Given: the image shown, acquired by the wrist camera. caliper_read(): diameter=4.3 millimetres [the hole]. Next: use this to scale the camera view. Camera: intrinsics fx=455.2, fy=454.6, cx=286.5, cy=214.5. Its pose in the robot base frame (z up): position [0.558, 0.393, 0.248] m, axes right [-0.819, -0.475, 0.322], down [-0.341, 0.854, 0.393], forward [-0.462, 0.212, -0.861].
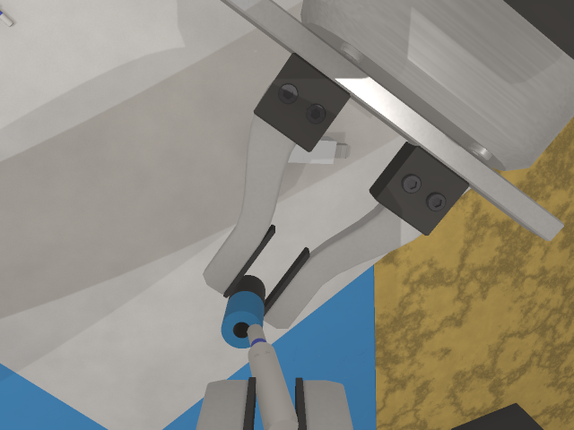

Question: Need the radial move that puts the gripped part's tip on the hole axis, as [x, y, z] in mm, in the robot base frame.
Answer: [2.6, 1.6, -1.0]
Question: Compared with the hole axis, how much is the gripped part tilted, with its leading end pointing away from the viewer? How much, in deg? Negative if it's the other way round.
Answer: 2
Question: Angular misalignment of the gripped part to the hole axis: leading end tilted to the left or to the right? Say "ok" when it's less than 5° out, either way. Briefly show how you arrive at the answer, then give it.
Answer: Leading end at (254, 330)
30 mm back along its center line: (277, 412)
If it were straight, that would be at (245, 414)
The difference has a component of 31.2 px to the right
At about 5.63 px/mm, that's 31.2 / 5.63 = 5.5 mm
Its rear end leans asin(5.5 / 30) = 11° that way, so its leading end points to the left
Answer: left
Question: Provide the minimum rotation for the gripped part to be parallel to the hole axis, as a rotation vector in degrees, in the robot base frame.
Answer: [-5, 9, 2]
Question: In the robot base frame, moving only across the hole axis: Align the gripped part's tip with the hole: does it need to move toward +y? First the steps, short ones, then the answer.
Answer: Move to the right ≈ -3.1 mm, along [-0.88, -0.34, 0.33]
Move away from the viewer ≈ 0.5 mm, along [-0.32, 0.94, 0.12]
y: -3.1 × -0.34 + 0.5 × 0.94 = 1.5 mm
Answer: yes
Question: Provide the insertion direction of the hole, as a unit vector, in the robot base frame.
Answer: [-0.35, 0.00, -0.94]
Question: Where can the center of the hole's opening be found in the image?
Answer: (241, 330)
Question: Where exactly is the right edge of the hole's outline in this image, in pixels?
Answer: (250, 331)
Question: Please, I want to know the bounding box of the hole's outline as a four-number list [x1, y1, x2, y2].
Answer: [232, 322, 250, 338]
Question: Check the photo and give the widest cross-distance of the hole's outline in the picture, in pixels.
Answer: 18
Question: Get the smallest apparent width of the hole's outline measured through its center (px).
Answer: 16
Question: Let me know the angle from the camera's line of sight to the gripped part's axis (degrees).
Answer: 29
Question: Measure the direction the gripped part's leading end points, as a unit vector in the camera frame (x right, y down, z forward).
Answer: [-0.20, -0.24, 0.95]
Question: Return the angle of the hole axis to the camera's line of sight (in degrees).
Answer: 29
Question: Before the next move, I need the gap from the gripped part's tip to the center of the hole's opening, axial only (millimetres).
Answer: 0.5
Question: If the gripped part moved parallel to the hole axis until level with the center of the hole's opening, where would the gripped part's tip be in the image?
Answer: (255, 329)
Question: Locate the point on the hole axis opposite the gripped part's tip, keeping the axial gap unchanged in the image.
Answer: (241, 331)
